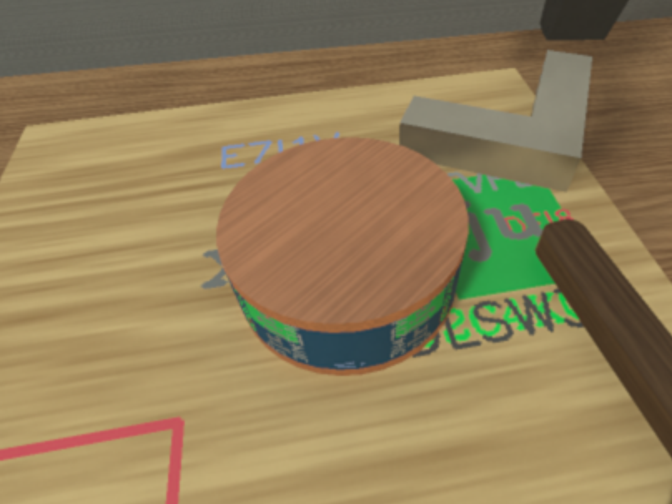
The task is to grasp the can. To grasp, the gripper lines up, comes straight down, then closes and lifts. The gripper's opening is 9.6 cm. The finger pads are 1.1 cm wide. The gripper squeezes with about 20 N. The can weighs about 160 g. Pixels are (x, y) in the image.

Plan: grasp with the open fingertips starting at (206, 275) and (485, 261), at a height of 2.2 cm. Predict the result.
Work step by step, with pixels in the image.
Way in: clear.
The fingers overlap it by 1.3 cm from their tips.
Width at the pads: 8.2 cm
Once gripped, the pads press on it about 10° from head-on.
Weight: about 160 g
Center of mass: (345, 247), 1.3 cm horizontally from the middle of where it's gripped
The pads can hold that.
Answer: It's held firmly, and lifts cleanly.
